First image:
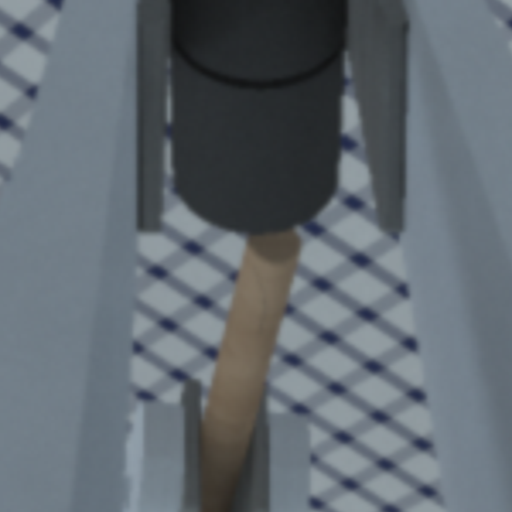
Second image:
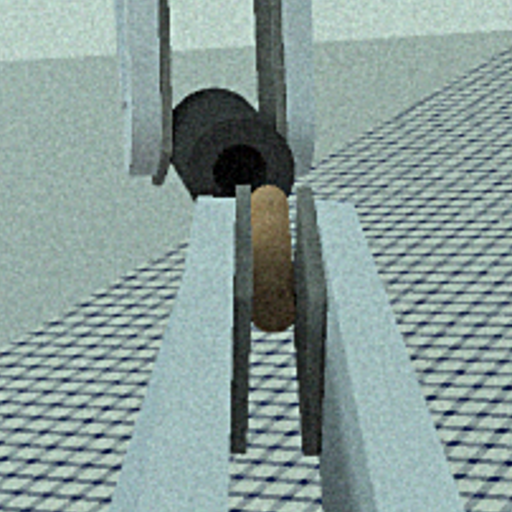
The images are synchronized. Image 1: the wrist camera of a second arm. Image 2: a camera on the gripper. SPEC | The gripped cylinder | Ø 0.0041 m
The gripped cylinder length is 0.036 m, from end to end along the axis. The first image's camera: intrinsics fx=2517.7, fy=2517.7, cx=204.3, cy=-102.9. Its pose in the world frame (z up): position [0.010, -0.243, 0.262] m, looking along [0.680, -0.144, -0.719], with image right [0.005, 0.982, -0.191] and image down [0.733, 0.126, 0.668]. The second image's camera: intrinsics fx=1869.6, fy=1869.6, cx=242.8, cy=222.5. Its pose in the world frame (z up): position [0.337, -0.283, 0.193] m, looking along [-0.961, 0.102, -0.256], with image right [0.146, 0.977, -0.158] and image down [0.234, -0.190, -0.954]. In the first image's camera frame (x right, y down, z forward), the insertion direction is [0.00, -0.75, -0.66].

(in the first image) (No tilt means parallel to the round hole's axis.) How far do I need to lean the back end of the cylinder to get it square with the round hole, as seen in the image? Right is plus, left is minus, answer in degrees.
8.2°

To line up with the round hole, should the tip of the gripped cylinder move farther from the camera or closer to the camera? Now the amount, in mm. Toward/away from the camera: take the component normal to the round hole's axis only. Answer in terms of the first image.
Closer, 2 mm

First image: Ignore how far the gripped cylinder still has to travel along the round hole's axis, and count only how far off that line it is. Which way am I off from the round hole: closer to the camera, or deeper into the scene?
Deeper into the scene.

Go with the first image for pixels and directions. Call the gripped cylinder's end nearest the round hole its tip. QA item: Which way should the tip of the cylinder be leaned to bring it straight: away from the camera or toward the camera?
The tip should be leaned 2.6° away from the camera.

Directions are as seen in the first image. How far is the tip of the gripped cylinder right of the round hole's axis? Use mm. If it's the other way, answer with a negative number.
2
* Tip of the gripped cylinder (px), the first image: x=275, y=240
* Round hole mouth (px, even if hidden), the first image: x=255, y=171
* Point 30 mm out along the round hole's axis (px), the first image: x=250, y=433
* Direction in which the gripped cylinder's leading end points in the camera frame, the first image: [0.14, -0.71, -0.69]
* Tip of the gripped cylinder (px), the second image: x=268, y=204
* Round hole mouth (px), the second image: x=240, y=172
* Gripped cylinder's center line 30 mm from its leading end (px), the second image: x=272, y=289
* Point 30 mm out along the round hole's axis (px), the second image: x=287, y=231
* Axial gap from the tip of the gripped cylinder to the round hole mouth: 9 mm
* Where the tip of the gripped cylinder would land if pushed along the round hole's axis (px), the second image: x=254, y=187
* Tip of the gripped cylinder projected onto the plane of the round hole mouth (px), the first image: x=277, y=153

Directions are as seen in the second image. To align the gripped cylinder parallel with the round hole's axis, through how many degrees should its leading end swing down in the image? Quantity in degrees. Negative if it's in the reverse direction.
2.7

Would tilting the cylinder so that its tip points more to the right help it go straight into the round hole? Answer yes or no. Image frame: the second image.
no

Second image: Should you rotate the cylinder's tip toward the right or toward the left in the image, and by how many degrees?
Toward the left, 8.2°
